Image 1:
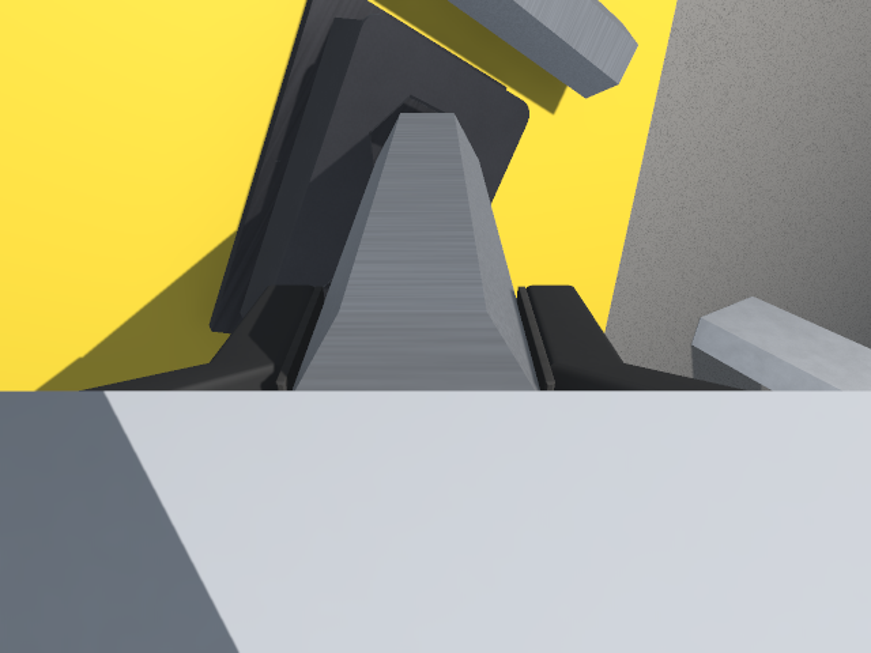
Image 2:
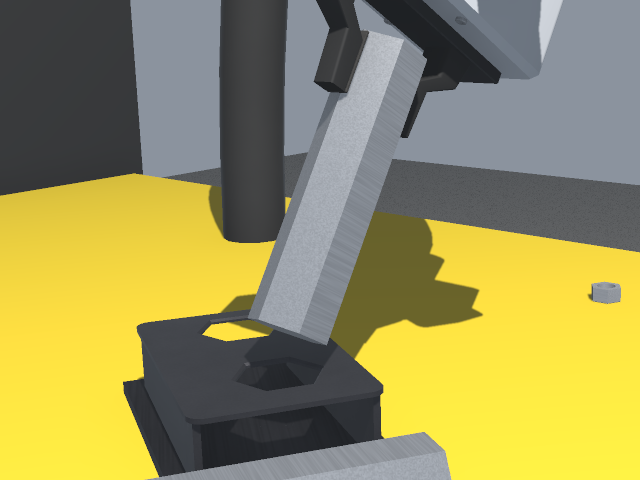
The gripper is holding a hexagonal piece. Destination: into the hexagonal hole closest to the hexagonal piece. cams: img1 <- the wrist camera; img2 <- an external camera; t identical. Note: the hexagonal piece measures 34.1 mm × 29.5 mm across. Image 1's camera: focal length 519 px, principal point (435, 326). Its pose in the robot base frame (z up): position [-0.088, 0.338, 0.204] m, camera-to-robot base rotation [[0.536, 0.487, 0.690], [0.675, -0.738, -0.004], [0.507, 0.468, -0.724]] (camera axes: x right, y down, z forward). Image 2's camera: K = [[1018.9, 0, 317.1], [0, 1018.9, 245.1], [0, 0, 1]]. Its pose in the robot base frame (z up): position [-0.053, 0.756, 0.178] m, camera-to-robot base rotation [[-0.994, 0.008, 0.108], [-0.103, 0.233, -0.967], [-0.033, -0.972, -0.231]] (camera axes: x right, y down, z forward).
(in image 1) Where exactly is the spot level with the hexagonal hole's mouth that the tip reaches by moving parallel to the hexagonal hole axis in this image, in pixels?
(404, 149)

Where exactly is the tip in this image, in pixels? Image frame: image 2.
(286, 331)

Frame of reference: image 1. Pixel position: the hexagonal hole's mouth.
(414, 152)

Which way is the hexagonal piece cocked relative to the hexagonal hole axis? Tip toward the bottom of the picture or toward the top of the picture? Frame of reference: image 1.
up

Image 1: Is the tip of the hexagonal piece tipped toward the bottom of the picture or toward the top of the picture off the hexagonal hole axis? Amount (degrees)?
up, 13 degrees

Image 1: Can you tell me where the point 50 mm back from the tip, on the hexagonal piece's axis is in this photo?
(425, 213)

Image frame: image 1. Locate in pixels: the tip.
(427, 160)

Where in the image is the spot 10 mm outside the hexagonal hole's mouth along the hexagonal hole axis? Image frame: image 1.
(428, 159)

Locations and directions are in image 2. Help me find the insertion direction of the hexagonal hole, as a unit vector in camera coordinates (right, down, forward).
[0.03, 0.97, 0.23]

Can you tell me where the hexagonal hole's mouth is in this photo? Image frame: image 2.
(278, 373)

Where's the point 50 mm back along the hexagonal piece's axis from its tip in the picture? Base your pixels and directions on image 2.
(328, 214)

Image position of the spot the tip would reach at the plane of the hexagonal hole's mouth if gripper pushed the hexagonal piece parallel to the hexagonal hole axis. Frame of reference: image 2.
(288, 371)

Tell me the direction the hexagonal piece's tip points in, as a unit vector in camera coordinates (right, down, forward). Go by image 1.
[0.00, -0.53, 0.85]

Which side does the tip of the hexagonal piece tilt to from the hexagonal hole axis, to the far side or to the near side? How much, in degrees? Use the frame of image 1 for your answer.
far side, 28 degrees

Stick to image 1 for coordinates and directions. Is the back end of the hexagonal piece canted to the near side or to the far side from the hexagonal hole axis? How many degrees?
near side, 28 degrees

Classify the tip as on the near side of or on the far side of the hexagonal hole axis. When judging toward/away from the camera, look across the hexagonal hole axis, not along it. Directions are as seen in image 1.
near side

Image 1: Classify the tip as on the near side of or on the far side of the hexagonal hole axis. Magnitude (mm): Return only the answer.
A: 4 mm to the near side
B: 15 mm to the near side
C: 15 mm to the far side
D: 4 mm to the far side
A

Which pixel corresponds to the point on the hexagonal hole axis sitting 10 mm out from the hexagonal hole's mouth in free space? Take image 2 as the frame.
(277, 349)

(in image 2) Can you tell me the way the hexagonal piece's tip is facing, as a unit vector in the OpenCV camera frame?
[-0.33, 0.93, -0.14]

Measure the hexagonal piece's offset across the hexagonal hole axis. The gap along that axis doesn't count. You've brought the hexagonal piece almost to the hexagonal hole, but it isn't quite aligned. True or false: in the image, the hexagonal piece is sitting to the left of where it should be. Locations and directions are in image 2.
False

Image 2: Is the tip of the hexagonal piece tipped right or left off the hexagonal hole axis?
left

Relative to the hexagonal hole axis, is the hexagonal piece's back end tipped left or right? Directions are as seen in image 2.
right
